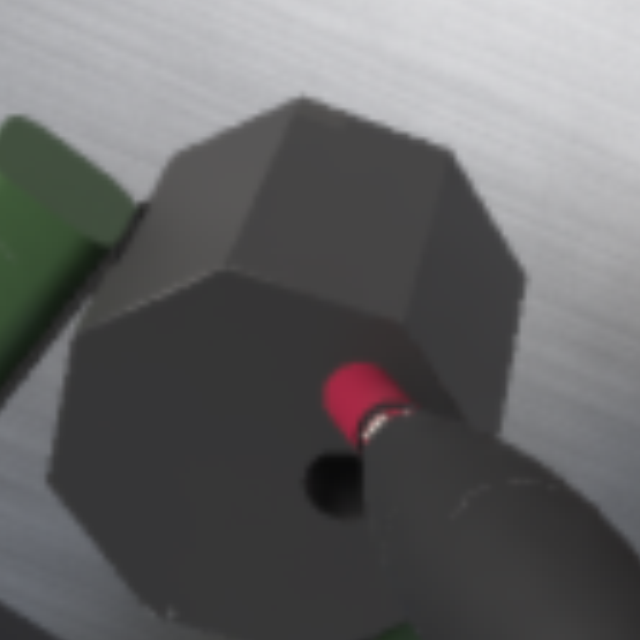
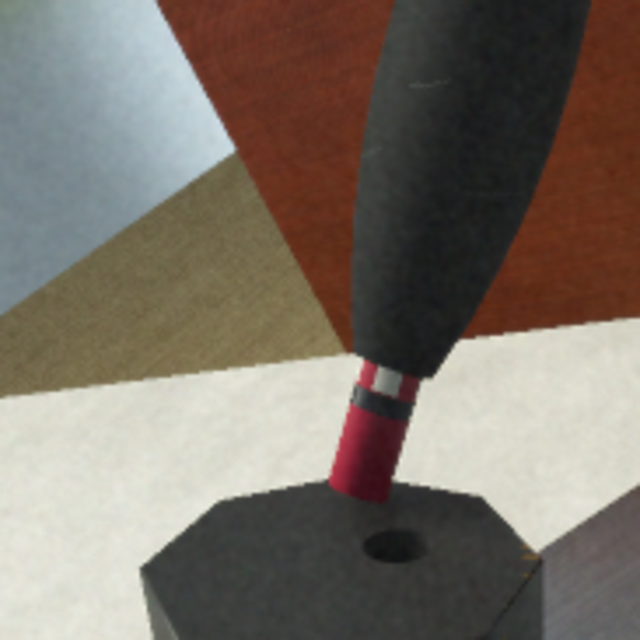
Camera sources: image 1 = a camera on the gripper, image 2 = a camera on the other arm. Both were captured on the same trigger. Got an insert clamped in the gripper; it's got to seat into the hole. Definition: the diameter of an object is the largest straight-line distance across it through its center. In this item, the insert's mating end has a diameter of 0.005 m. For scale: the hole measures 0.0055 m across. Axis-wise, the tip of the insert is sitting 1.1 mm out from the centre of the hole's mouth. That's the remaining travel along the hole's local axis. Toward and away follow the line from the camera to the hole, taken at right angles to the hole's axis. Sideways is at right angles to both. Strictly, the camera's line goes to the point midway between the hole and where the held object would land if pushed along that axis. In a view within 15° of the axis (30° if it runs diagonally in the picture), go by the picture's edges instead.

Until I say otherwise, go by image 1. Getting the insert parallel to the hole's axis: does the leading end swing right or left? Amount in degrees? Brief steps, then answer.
Leading end at (359, 395)
30 mm back along its center line: (518, 583)
If it were straight, that would be at (300, 593)
The difference has a component of 206.7 px right
At about 17.35 px/mm, that's 206.7 / 17.35 = 11.9 mm
Its rear end leans asin(11.9 / 30) = 23° that way, so its leading end points left
Final answer: Right, 23 deg
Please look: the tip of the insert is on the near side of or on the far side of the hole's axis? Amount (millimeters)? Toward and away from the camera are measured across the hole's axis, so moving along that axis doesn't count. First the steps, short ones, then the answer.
Image 1: leading end at (359, 395), hole at (344, 486)
Image 2: leading end at (357, 492), hole at (397, 545)
Let g be the gap along the axis, d the offset away from image 1's camera, and s the offset to the right in image 1
s ≈ -0.7 mm
In image 1 it looks -6.5 mm out along the axis: 0.45 g + 0.89 d = -6.5
In image 2 it looks 4.5 mm out along the axis: 0.88 g - 0.46 d + 0.14 s = 4.5
Solving: g = 1.1 mm, d = -7.9 mm
Final answer: Near side, 7.9 mm
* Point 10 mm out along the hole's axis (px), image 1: (326, 548)
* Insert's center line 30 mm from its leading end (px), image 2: (467, 104)
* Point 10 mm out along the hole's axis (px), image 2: (389, 424)
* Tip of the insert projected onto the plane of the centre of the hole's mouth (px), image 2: (358, 504)
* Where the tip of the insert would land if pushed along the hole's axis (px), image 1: (361, 389)
